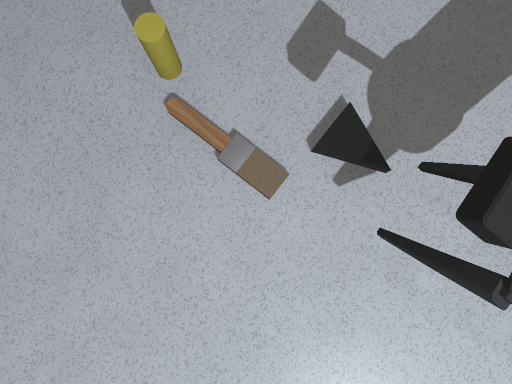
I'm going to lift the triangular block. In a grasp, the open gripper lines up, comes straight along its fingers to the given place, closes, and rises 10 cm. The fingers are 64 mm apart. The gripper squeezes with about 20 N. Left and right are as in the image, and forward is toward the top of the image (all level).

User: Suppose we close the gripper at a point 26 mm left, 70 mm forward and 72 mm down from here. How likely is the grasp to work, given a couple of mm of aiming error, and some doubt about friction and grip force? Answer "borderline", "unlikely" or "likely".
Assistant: likely
